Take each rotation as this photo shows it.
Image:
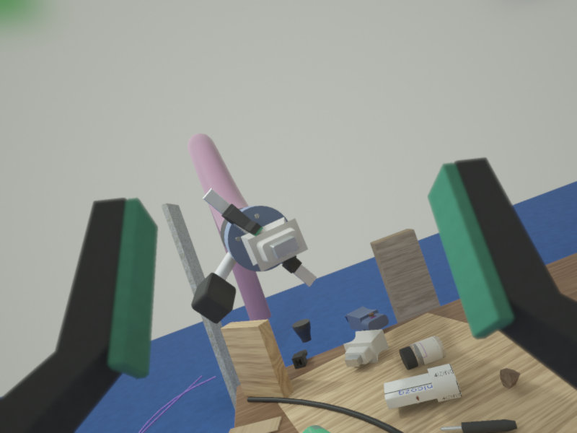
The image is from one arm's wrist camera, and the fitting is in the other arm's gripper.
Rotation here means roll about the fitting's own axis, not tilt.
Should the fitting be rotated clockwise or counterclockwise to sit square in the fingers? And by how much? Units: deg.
counterclockwise, 26°
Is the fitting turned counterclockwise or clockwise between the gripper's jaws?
clockwise
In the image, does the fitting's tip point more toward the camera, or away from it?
toward
